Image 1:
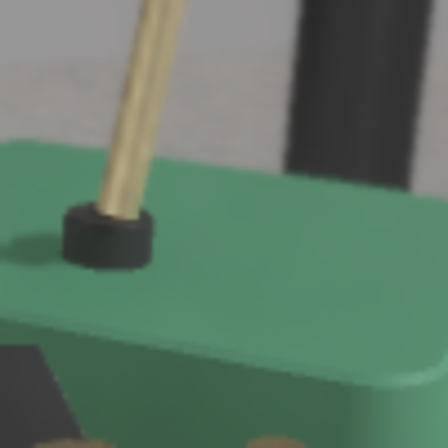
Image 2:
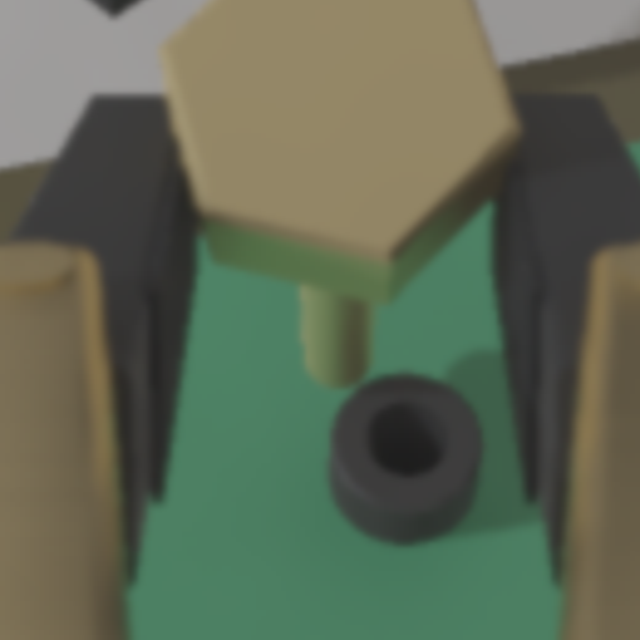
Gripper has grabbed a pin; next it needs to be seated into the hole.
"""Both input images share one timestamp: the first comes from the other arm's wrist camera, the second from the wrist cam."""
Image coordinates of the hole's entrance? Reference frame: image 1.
(109, 213)
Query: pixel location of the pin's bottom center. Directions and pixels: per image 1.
(116, 214)
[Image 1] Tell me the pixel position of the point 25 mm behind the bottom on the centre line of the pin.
(162, 9)
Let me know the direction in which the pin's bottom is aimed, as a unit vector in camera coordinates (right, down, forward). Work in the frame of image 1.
[-0.21, 0.97, 0.12]
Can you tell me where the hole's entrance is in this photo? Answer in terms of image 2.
(407, 438)
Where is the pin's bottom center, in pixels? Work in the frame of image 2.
(339, 355)
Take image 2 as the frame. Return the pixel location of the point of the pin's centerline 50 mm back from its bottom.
(337, 118)
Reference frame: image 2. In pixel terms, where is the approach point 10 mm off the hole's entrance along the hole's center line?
(414, 371)
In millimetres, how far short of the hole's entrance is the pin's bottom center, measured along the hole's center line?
2 mm
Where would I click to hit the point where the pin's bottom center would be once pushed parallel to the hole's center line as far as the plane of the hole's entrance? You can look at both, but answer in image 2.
(338, 368)
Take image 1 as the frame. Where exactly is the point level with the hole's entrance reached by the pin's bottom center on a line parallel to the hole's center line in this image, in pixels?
(115, 230)
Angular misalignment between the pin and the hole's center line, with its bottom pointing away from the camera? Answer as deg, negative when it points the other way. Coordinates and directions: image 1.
-11.0
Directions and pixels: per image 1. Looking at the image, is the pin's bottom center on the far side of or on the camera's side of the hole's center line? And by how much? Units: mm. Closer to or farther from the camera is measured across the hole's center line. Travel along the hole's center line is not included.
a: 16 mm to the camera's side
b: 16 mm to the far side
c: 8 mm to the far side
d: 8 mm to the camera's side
d
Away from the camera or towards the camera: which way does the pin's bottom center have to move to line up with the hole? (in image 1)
away
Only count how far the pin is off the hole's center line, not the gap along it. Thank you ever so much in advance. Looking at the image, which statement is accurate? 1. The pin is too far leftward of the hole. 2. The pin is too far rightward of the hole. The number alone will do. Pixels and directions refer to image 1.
2
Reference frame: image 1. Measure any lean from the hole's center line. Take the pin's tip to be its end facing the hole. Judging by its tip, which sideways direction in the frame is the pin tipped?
Left
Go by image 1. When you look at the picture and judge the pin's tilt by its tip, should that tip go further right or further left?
The tip should go further right.
